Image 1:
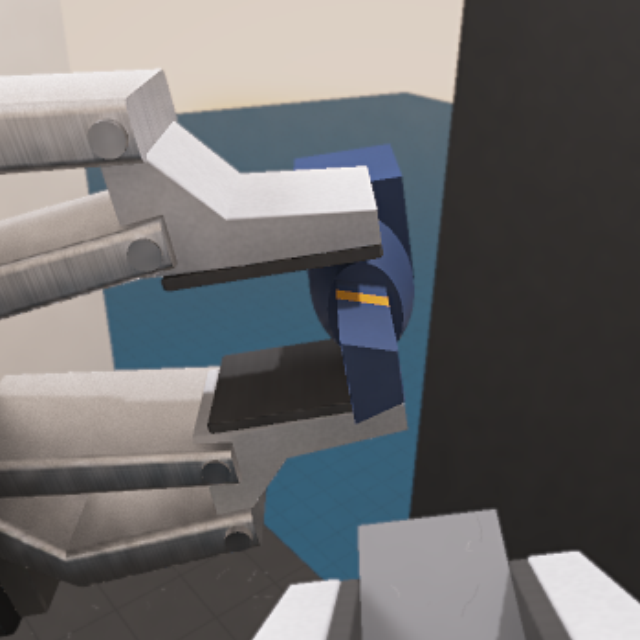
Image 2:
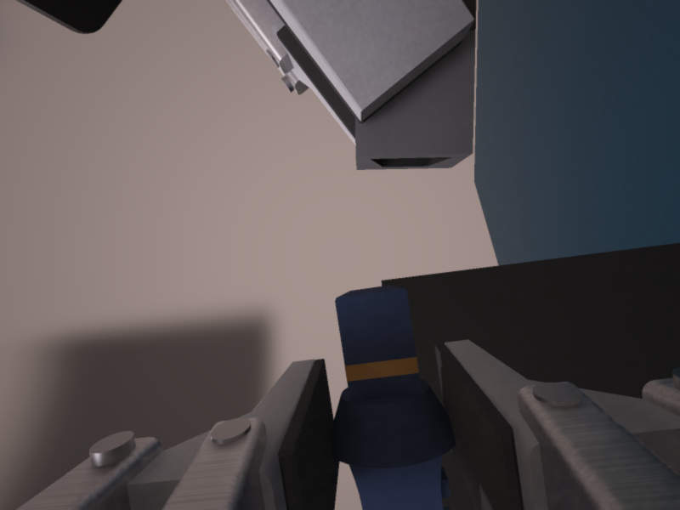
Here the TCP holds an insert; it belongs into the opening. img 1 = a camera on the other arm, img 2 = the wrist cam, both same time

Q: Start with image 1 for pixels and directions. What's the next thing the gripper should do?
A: Tilt the insert's rear end 2° to the right and 8° nearer to the camera, pivoting on its leading end. Shift the insert 4.7 mm to the right and 7.7 mm further from the camera. Then slide it straight in.
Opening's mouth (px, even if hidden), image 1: (434, 576)
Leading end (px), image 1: (374, 381)
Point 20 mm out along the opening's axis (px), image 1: (417, 447)
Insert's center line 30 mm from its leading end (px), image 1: (362, 287)
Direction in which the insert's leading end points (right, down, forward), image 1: [0.07, 0.51, -0.86]
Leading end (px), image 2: (369, 290)
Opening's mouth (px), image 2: (408, 162)
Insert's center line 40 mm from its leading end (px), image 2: (399, 487)
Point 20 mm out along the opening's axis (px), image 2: (407, 261)
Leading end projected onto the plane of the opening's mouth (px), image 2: (369, 158)
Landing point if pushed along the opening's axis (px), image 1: (386, 538)
